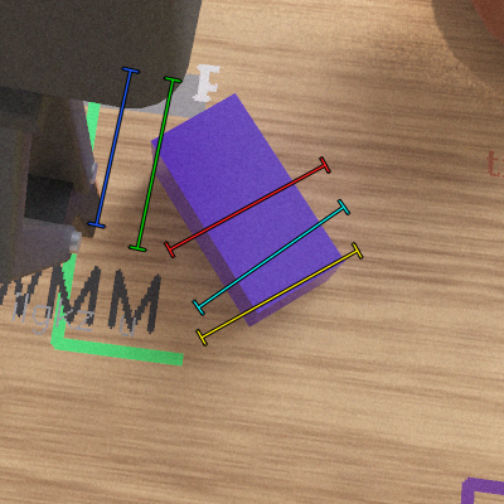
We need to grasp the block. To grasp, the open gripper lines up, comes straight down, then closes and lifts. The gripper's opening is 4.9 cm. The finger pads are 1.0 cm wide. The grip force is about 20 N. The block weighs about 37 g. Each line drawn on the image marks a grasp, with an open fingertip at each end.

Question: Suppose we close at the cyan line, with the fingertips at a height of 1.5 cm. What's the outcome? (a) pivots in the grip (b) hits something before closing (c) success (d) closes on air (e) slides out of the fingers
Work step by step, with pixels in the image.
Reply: Open fingertips: (198, 307) and (343, 206)
Way in: clear.
The fingers overlap it by 1.4 cm from their tips.
Width at the pads: 2.6 cm
Once gripped, the pads press on it head-on.
Weight: about 37 g
Center of mass: (242, 213), 1.5 cm horizontally from the middle of where it's gripped
The pads can hold that.
Answer: c
